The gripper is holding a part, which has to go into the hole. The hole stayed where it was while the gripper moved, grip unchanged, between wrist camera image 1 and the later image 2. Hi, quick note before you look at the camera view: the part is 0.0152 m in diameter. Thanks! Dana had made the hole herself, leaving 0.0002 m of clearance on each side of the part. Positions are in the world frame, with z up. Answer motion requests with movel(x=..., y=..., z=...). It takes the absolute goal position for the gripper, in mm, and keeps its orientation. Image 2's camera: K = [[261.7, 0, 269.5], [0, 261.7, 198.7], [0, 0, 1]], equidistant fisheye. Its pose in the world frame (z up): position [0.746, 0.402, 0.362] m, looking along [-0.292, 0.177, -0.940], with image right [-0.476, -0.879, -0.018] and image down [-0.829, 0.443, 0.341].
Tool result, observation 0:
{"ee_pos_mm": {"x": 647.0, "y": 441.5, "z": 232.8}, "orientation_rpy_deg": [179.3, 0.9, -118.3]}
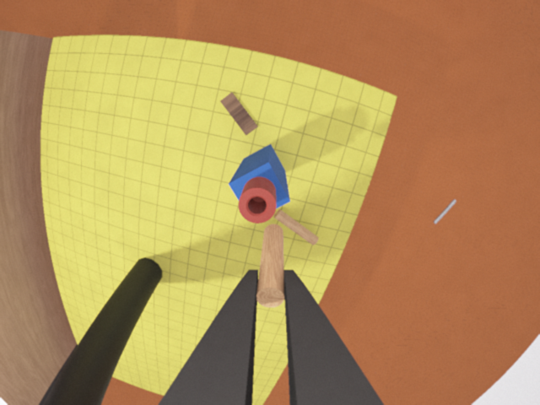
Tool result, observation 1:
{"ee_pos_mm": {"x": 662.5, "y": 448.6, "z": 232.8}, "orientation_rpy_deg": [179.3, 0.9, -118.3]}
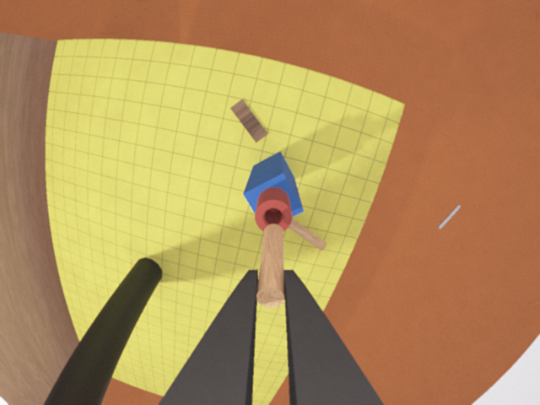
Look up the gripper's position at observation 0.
{"x": 647.0, "y": 441.5, "z": 232.8}
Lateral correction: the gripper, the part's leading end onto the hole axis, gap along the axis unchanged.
movel(x=667.5, y=446.1, z=232.8)
